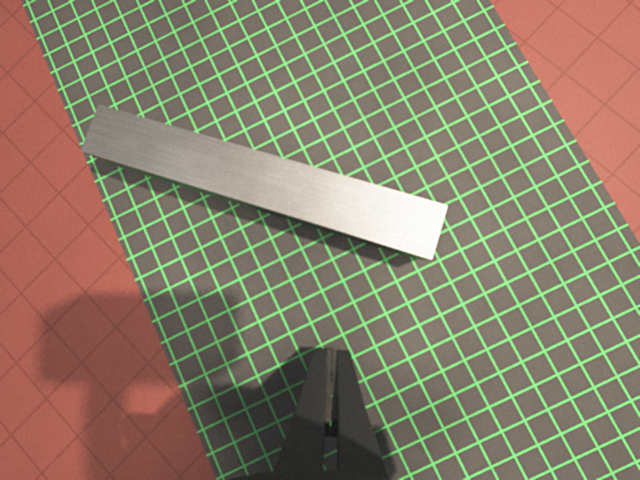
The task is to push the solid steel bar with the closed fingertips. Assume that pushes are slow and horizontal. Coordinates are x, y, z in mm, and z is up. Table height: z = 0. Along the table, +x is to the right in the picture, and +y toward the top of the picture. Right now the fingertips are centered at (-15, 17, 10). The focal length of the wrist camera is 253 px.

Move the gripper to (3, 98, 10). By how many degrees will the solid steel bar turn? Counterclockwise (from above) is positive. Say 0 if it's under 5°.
22

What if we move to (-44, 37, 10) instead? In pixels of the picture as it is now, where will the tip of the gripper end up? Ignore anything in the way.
(265, 308)

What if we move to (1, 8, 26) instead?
(373, 400)
